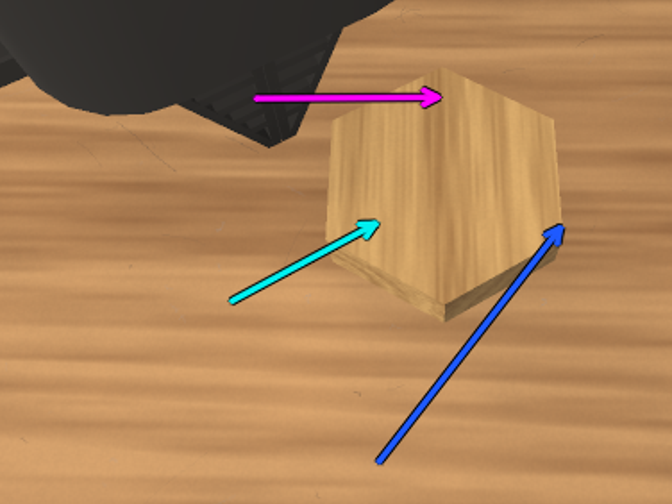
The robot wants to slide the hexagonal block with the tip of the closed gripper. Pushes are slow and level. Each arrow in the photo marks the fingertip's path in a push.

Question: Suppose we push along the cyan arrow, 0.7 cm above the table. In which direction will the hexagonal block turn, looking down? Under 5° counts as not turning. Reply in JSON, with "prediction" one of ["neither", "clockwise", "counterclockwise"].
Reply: {"prediction": "neither"}
